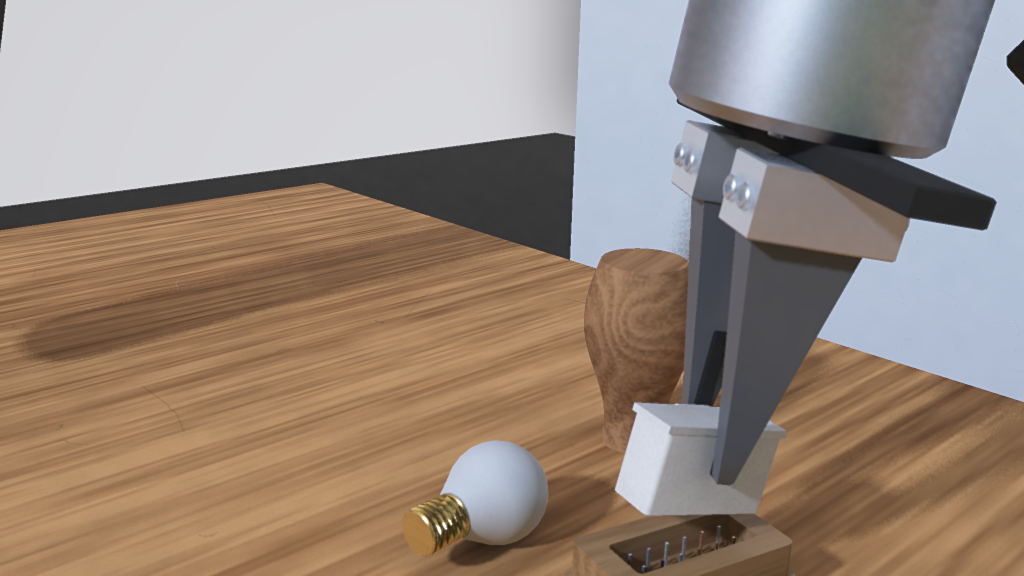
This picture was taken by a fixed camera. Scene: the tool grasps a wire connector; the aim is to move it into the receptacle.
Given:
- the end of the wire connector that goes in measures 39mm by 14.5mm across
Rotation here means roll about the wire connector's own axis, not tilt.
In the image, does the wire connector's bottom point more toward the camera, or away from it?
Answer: away
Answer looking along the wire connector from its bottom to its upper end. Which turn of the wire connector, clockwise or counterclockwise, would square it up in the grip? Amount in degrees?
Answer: counterclockwise, 19°
